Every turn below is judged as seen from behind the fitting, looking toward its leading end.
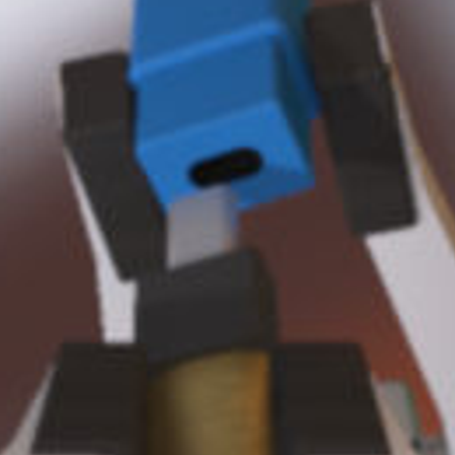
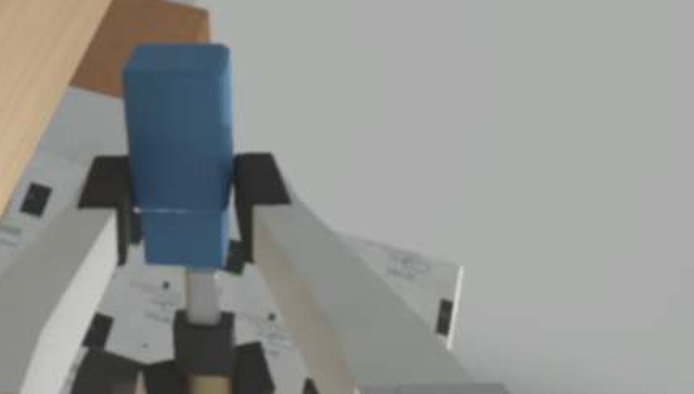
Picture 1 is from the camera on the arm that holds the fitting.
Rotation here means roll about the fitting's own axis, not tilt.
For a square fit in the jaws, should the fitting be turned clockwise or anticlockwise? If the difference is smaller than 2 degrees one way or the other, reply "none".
Clockwise
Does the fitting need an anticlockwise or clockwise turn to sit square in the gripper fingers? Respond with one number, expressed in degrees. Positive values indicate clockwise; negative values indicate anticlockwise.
21
